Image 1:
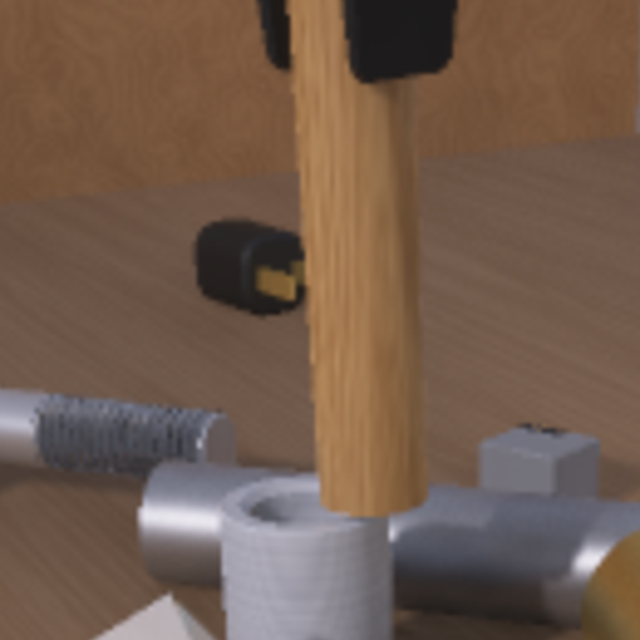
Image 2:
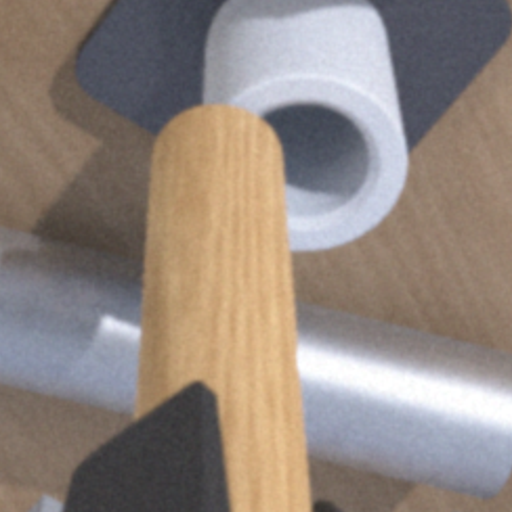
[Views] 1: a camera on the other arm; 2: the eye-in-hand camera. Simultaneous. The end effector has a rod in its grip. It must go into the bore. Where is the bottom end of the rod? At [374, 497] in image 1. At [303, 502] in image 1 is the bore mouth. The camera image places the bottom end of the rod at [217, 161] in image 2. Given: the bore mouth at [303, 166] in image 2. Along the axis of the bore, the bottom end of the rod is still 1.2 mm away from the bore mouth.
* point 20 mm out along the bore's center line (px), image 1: [297, 375]
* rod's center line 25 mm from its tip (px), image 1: [366, 336]
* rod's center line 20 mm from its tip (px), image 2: [217, 243]
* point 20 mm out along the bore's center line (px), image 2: [309, 251]
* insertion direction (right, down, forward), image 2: [0.02, -0.43, 0.90]
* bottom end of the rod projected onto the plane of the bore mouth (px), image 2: [217, 156]
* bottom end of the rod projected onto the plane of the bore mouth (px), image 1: [374, 505]

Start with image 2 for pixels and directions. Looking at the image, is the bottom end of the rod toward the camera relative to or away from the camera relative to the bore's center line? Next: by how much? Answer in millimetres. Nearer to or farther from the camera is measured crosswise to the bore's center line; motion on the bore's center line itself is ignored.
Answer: toward, 1.7 mm

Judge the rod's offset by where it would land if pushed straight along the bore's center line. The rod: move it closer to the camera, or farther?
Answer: Farther

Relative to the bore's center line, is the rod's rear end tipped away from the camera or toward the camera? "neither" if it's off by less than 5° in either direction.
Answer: neither

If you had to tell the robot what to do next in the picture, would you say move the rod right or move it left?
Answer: I'd say move it right.

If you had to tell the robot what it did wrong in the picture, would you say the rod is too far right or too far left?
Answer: I'd say it's too far left.
